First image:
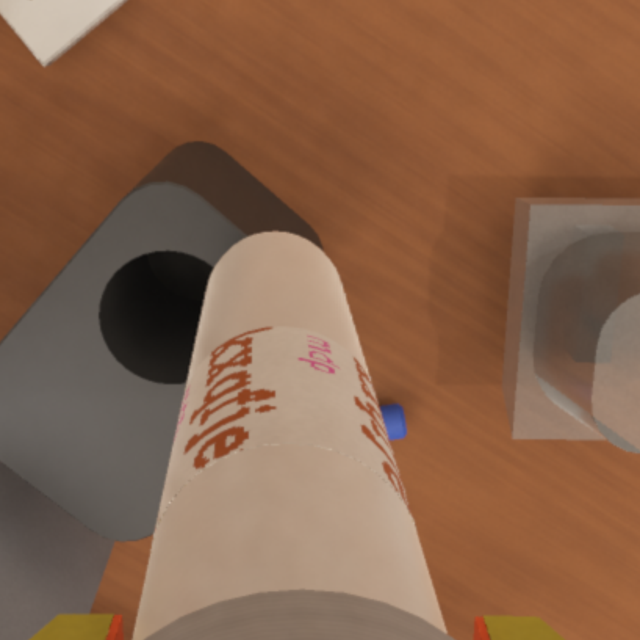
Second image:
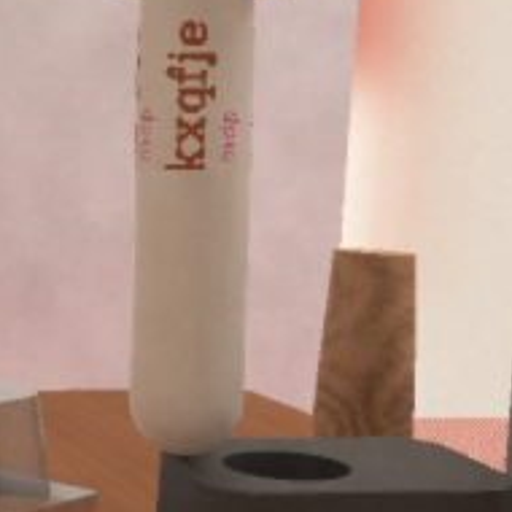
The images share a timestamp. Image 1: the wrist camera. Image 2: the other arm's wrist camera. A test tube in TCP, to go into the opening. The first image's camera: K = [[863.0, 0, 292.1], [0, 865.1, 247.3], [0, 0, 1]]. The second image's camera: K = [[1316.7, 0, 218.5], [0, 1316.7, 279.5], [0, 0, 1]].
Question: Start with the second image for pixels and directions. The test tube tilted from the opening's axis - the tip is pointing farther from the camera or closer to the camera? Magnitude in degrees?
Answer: Closer, 1°

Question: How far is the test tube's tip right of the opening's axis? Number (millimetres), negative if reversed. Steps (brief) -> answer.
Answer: Tip at (185, 453), opening at (286, 465)
Gap along the axis ≈ 0.2 mm
Pushed straight in, it lands at (185, 455)
Its miss has a component of 102.3 px left
Scale that way ≈ 5.48 px/mm
Offset = 102.3 / 5.48 = 18.7 mm
So: -18.7

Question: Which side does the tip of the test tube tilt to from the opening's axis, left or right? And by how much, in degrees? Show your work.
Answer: Tip at (185, 453)
50 mm back along its center line: (192, 181)
If it were straight, that would be at (201, 181)
The difference has a component of 9.6 px left
At about 5.52 px/mm, that's 9.6 / 5.52 = 1.7 mm
Its rear end leans asin(1.7 / 50) = 2° that way, so its tip points right
So: Right, 2°

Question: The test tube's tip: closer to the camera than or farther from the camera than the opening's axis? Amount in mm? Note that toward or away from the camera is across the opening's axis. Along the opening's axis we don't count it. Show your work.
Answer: The second image: tip at (185, 453), opening at (286, 465)
The first image: tip at (274, 280), opening at (169, 318)
Let g be the gap along the axis, d the offset away from the second image's camera, and s the offset to the right in the second image
s ≈ -18.7 mm
In the second image it looks 0.7 mm out along the axis: 0.98 g + 0.22 d + 0.01 s = 0.7
In the first image it looks 13.2 mm across the axis (right is positive): 0.81 d - 0.59 s = 13.2
Solving: g = 0.3 mm, d = 2.7 mm
So: Farther, 2.7 mm
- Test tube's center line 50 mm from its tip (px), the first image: (279, 412)
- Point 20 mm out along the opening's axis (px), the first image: (149, 364)
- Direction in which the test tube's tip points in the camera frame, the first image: [-0.03, -0.25, 0.97]
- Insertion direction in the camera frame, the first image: [0.01, -0.25, 0.97]
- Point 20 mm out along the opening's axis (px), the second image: (294, 356)
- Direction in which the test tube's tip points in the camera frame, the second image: [-0.03, 1.00, 0.06]
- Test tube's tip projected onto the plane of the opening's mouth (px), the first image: (274, 280)

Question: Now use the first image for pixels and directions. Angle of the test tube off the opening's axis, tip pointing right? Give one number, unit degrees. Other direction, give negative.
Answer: -2

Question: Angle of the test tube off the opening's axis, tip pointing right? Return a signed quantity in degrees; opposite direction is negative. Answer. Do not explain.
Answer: -2

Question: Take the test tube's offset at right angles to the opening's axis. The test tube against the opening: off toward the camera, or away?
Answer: toward the camera

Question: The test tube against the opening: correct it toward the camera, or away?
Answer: away
